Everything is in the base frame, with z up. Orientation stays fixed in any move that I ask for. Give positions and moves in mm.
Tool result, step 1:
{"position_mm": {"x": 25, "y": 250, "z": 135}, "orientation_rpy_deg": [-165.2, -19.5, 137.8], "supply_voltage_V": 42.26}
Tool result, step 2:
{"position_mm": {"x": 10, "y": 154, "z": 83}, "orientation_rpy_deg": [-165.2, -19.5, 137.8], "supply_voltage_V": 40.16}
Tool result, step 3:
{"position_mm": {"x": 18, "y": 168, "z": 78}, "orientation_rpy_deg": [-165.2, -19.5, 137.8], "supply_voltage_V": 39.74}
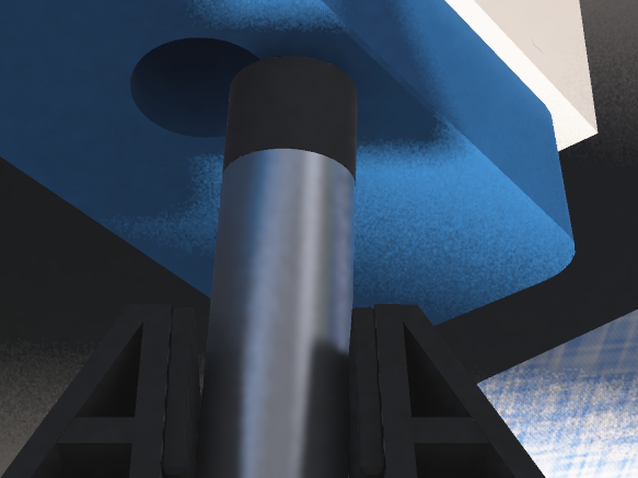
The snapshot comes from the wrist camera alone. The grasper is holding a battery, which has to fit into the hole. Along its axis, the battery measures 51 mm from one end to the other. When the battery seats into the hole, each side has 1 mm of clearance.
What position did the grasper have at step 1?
{"x": 25, "y": 250, "z": 135}
